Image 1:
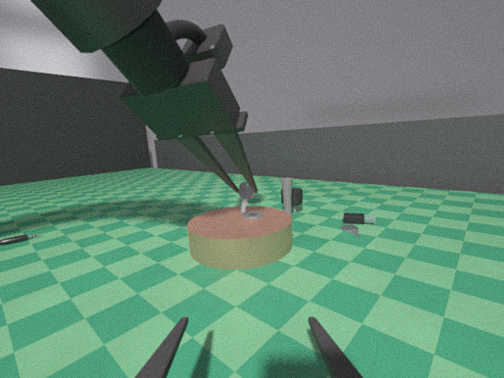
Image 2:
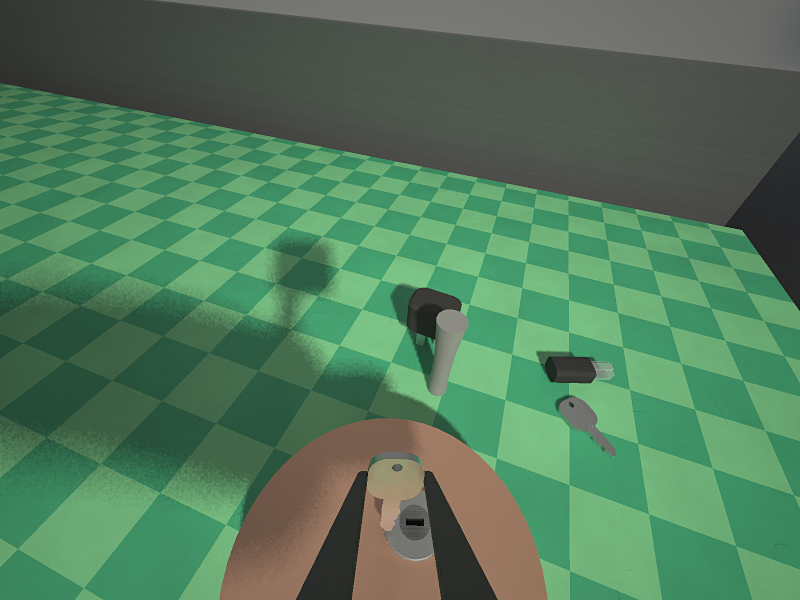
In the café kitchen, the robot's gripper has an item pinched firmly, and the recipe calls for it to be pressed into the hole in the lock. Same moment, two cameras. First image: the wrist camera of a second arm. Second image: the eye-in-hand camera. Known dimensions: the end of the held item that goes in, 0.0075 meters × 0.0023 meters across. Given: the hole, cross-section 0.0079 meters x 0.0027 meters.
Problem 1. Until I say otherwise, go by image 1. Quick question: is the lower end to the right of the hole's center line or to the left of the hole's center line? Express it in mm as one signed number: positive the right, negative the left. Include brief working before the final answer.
Lower end at [243, 213], hole at [252, 214]
Gap along the axis ≈ 1.9 mm
Pushed straight in, it lands at [243, 214]
Its miss has a component of 9.0 px to the left
Scale that way ≈ 0.78 px/mm
Offset = 9.0 / 0.78 = 11.5 mm
Answer: -11.5

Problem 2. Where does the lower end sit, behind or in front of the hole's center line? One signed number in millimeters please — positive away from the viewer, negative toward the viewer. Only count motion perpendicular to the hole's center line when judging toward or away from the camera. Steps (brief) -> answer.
Image 1: lower end at [243, 213], hole at [252, 214]
Image 2: lower end at [388, 528], hole at [414, 522]
Let g be the gap along the axis, d the offset away from image 1's camera, and s the offset to the right in image 1
s ≈ -11.5 mm
In image 1 it looks 2.3 mm out along the axis: 0.96 g + 0.29 d + 0.01 s = 2.3
In image 2 it looks -9.6 mm across the axis (right is positive): -0.7 d + 0.71 s = -9.6
Solving: g = 1.9 mm, d = 2.1 mm
Answer: 2.1

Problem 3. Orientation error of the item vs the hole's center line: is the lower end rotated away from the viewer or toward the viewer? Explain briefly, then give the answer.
If it were straight, the item would be seen about 74° from end-on
It's seen about 92° from end-on
Its top leans 92 - 74 = 18° away from the viewer, so its lower end points toward the viewer
Answer: toward
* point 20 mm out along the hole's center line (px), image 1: [251, 199]
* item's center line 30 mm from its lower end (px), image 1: [246, 190]
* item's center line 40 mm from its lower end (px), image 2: [398, 457]
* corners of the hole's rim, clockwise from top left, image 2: [405, 518], [423, 518], [424, 525], [405, 525]
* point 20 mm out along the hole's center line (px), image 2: [419, 507]
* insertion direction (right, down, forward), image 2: [-0.06, 0.73, 0.69]
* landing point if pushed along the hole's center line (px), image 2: [388, 529]
